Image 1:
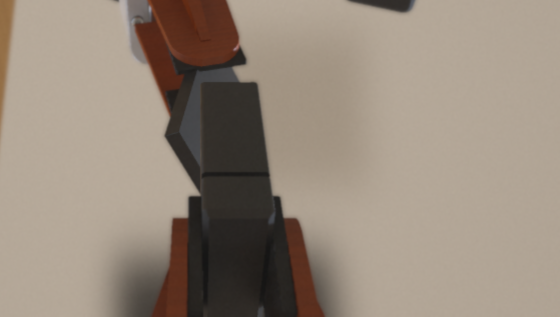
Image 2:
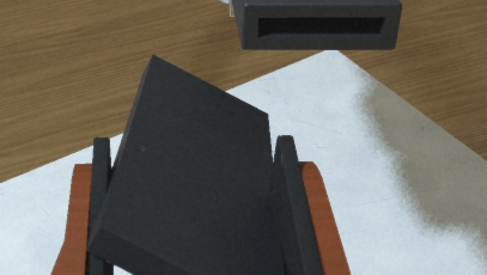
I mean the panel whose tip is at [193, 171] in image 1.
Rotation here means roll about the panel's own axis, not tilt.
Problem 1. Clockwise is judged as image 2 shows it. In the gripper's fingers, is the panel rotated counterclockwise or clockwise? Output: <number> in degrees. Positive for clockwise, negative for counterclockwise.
+27
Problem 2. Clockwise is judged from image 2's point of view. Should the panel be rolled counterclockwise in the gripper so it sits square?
Yes
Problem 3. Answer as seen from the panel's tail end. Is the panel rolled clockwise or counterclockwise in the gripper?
Clockwise
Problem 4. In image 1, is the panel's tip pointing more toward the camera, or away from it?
Toward
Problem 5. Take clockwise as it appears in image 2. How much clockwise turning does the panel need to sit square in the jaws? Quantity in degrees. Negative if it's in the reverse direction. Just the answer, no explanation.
-27
